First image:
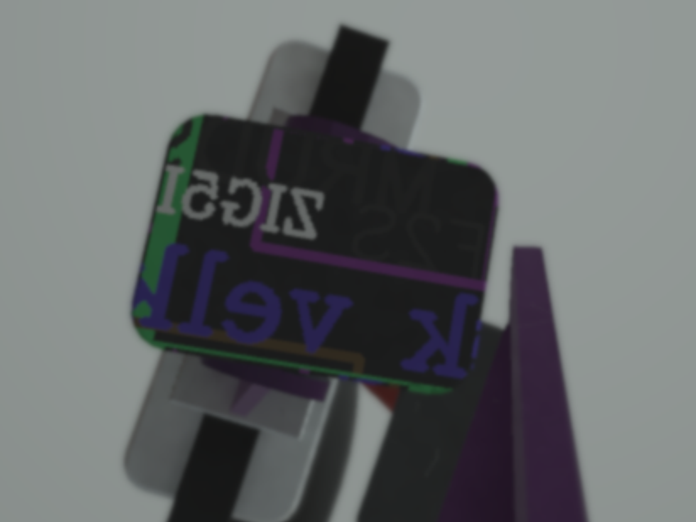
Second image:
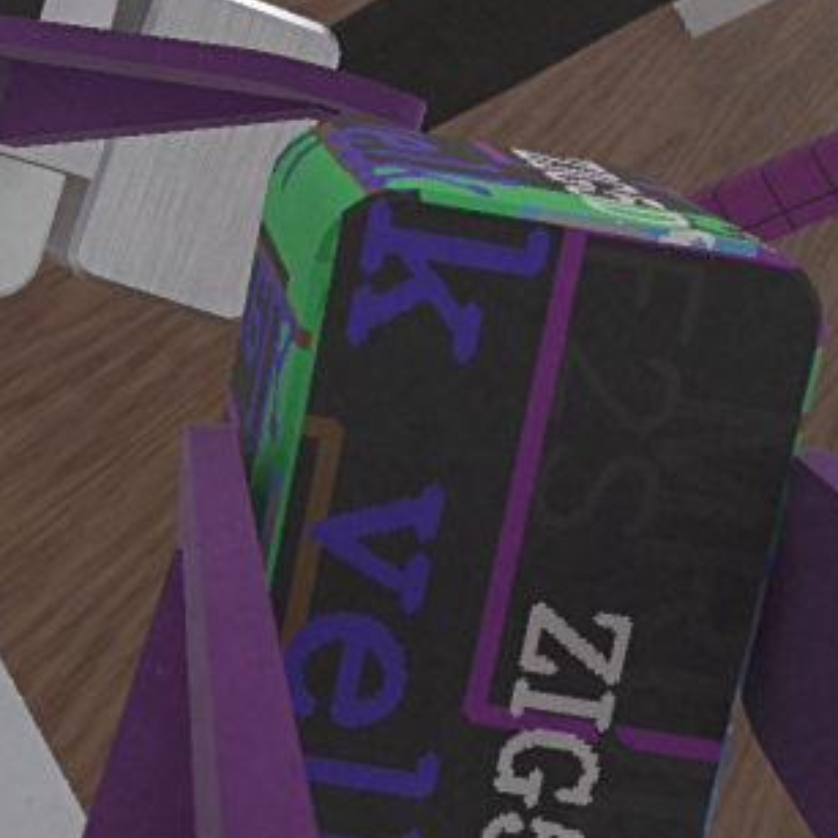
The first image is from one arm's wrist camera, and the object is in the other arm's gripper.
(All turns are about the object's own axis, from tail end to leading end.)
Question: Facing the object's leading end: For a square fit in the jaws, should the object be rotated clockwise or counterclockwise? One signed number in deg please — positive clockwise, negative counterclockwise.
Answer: +8

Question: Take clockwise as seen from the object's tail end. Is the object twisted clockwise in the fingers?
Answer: Yes
